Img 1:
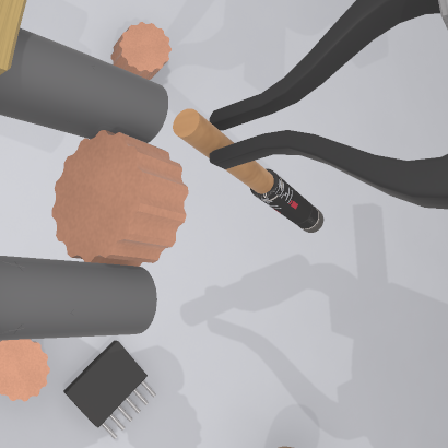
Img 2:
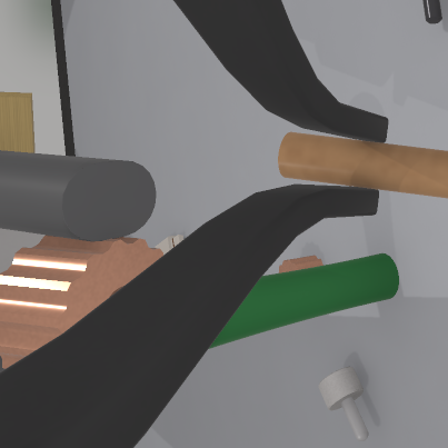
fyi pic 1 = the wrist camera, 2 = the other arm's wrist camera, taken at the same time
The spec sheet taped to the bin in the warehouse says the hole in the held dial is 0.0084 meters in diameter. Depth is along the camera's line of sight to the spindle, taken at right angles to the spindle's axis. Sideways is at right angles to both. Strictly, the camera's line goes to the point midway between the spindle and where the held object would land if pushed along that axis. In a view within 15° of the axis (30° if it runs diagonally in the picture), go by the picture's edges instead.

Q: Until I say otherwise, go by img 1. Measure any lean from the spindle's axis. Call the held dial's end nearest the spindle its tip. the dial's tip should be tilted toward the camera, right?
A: no
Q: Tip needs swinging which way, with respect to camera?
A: Away from the camera.
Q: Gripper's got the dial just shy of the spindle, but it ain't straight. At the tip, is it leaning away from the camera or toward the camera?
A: Toward
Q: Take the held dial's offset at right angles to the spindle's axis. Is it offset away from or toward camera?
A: Toward
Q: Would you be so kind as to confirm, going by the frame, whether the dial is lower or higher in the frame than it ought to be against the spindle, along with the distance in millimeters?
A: Lower, 21.7 mm
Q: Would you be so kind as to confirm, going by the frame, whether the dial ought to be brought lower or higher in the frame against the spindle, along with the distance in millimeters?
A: Higher, 21.7 mm
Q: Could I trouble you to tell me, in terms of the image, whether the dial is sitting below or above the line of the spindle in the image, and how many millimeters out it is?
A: Below, 21.7 mm
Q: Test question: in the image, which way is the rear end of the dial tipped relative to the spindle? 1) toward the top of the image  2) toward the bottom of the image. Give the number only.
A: 2
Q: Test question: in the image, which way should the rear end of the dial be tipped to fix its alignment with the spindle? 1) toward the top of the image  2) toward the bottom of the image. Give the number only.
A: 1
